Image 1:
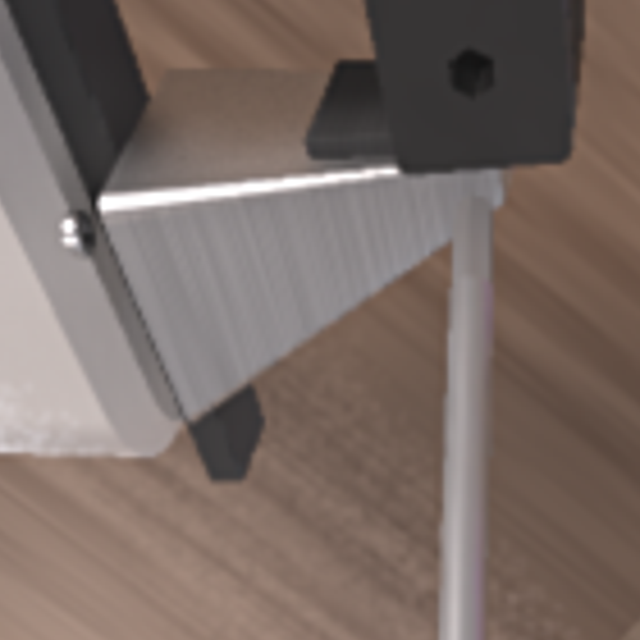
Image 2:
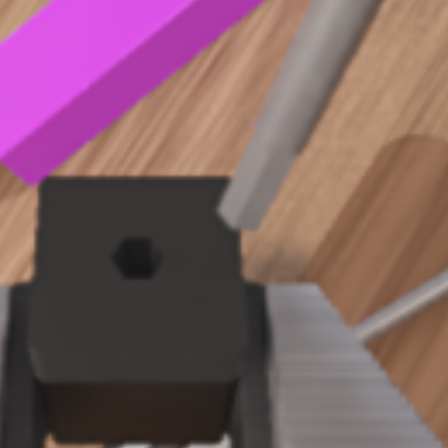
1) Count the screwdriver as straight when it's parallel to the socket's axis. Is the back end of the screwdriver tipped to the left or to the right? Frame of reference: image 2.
right

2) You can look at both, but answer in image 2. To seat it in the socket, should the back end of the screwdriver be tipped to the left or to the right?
left

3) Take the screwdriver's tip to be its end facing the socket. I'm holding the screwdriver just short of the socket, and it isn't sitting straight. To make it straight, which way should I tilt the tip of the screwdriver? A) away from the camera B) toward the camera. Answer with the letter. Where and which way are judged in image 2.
A

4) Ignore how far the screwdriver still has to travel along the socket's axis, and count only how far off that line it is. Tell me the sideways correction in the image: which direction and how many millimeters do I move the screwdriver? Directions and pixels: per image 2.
Left, 8.5 mm
